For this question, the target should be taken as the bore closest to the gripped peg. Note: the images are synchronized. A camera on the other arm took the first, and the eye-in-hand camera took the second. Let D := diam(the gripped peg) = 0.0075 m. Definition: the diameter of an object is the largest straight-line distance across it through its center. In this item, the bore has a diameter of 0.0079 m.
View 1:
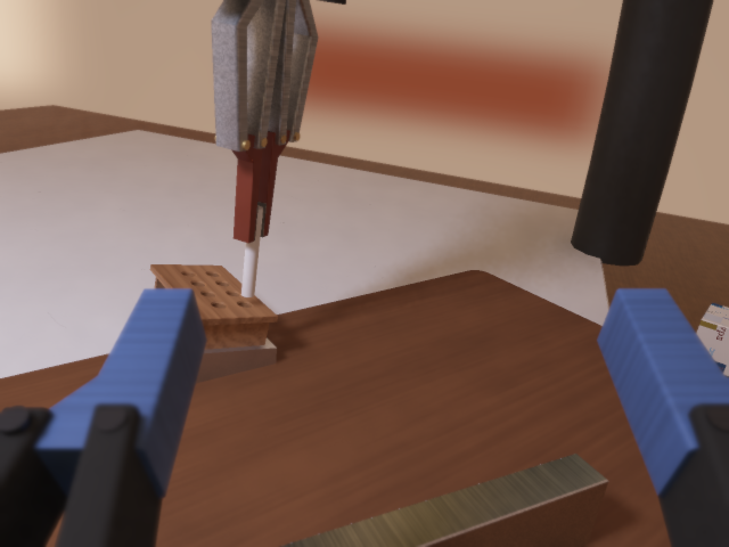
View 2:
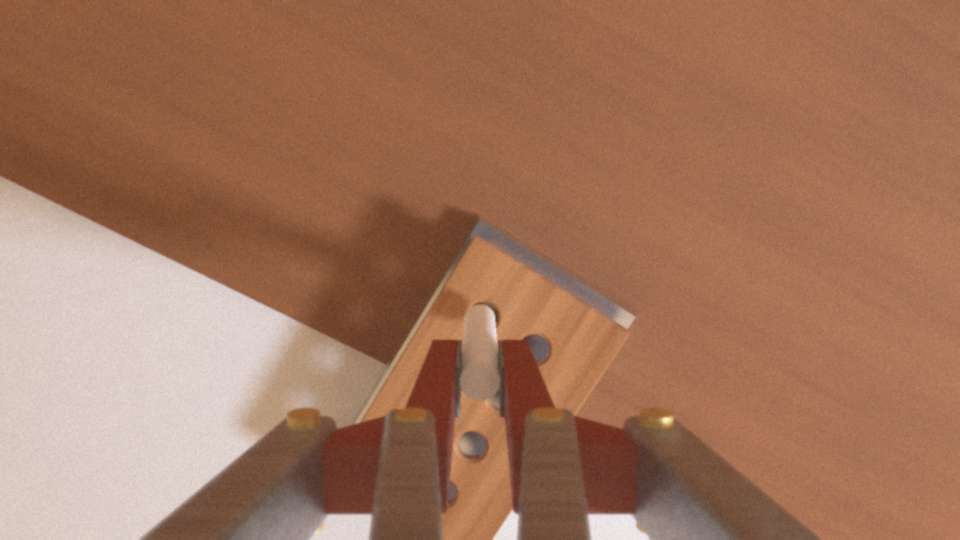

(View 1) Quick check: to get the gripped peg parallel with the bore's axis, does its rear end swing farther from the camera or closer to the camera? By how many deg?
4 deg farther
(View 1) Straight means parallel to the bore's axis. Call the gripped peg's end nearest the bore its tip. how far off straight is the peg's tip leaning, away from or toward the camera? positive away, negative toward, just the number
+4°
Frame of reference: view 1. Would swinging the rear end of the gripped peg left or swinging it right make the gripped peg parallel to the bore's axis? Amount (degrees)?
5 deg right
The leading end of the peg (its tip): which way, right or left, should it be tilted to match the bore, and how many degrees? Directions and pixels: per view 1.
Left, 5°
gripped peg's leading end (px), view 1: (247, 294)
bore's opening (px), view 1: (244, 304)
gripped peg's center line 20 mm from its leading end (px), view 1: (250, 262)
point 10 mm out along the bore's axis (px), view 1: (248, 288)
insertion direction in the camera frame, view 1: [-0.23, 0.93, 0.28]
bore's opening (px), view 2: (482, 317)
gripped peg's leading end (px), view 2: (479, 319)
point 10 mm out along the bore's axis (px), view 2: (478, 324)
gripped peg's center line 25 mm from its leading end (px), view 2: (479, 344)
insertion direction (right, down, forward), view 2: [0.11, -0.12, 0.99]
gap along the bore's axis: 0.61 cm
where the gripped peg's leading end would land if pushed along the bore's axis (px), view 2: (482, 314)
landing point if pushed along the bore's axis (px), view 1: (245, 304)
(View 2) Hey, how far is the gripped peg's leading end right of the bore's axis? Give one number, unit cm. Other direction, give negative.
0.00
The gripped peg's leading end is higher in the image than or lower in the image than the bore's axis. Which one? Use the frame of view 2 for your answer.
higher
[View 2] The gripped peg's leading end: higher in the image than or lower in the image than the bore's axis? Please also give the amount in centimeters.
0.07 cm higher
